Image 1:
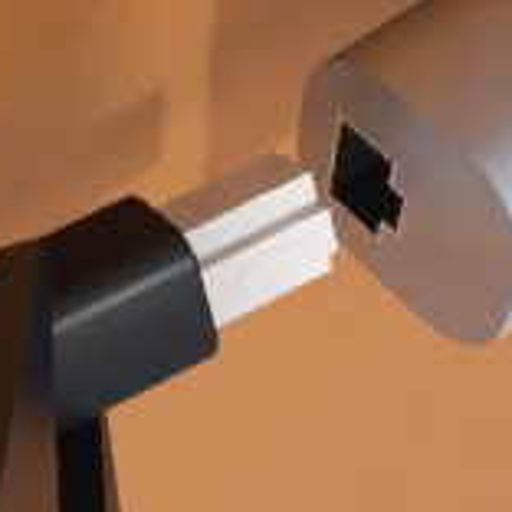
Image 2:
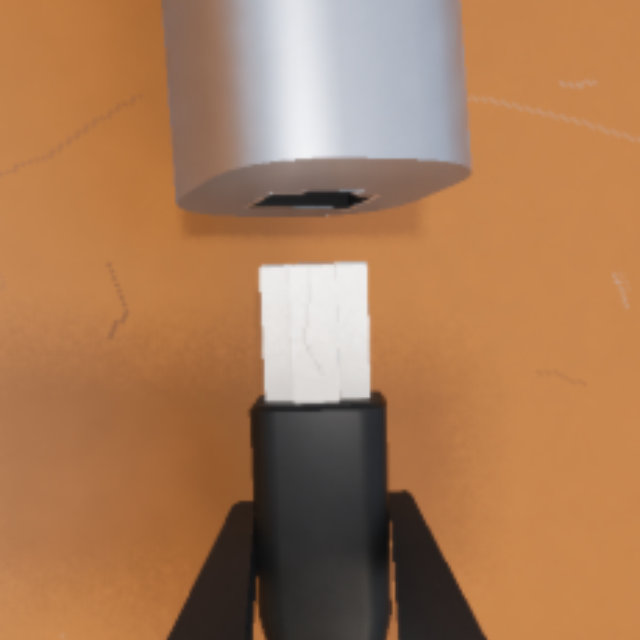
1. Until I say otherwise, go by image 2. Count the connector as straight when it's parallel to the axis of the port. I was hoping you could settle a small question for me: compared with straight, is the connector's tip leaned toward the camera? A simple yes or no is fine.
Yes
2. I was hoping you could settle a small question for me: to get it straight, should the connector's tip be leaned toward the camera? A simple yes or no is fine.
No
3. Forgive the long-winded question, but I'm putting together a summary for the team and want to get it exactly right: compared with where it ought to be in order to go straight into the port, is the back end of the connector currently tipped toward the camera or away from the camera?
Away
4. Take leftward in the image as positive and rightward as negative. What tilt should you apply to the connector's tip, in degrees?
1.9°
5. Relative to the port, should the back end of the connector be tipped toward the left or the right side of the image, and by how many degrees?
Toward the right side, 1.9 degrees
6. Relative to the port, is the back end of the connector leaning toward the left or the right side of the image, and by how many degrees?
Toward the left side, 1.9 degrees
